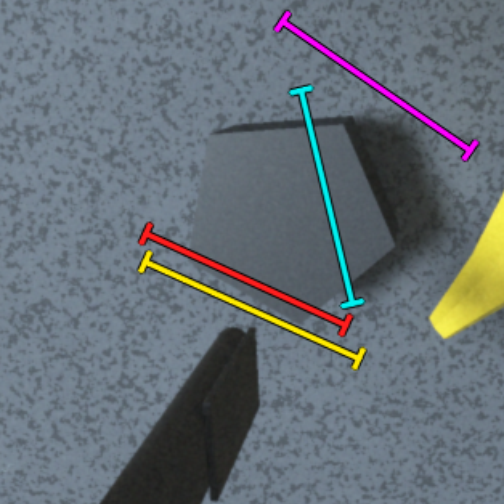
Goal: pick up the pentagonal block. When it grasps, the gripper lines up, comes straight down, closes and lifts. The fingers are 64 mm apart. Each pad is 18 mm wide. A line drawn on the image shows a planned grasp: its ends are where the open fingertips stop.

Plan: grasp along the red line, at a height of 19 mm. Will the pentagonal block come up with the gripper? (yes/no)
yes
